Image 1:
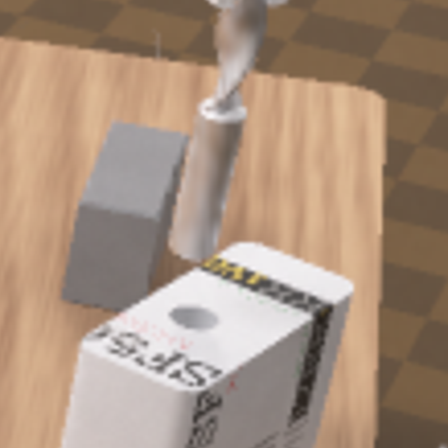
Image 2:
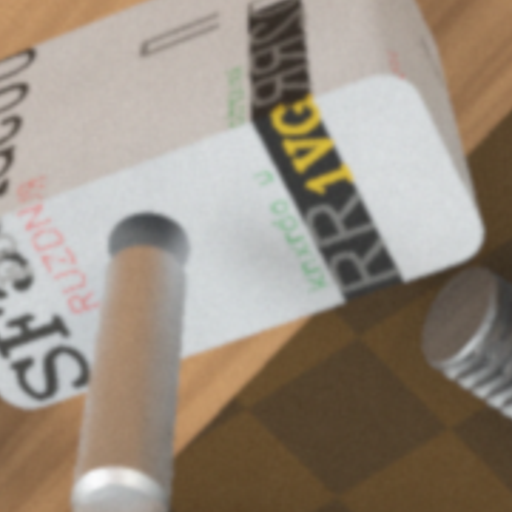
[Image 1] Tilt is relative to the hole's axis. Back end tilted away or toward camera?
toward

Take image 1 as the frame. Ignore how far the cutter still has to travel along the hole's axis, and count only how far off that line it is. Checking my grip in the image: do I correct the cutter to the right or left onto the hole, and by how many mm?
Right, 3.2 mm

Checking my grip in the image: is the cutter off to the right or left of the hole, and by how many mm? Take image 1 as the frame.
Left, 3.2 mm

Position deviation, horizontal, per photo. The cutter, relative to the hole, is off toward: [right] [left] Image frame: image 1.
Left

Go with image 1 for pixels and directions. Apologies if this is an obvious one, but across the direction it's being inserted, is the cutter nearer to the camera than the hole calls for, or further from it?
further

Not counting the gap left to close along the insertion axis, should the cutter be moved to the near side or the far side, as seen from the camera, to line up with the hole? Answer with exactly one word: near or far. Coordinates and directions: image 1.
near

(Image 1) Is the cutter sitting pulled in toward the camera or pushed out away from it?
Pushed out away from the camera, 4.5 mm.
